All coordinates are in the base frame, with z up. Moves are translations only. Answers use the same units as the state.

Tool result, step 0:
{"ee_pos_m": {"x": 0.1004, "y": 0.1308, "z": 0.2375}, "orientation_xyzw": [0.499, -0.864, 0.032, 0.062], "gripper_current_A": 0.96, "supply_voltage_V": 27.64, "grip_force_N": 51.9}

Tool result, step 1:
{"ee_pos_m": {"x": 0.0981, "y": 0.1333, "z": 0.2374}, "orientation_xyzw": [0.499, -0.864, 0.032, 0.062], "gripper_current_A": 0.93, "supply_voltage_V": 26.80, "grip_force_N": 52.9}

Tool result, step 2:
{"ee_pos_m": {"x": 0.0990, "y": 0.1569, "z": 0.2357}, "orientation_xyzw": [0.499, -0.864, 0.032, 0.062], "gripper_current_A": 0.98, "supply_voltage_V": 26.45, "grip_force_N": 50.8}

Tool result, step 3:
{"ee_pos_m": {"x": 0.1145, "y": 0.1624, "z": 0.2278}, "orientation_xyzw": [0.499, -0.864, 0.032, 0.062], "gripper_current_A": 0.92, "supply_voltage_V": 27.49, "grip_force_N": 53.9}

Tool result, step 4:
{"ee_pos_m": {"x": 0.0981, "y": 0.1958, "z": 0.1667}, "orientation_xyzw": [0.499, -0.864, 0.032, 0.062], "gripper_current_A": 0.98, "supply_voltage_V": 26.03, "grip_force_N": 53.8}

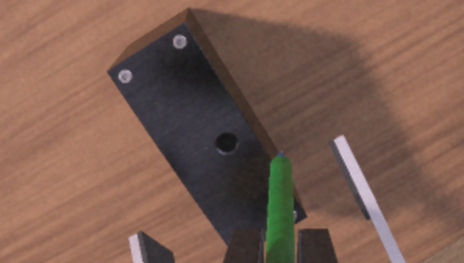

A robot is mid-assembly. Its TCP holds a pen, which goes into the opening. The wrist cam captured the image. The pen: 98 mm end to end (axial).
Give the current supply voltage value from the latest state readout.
26.03 V
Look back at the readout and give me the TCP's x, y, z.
{"x": 0.0981, "y": 0.1958, "z": 0.1667}
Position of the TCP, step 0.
{"x": 0.1004, "y": 0.1308, "z": 0.2375}
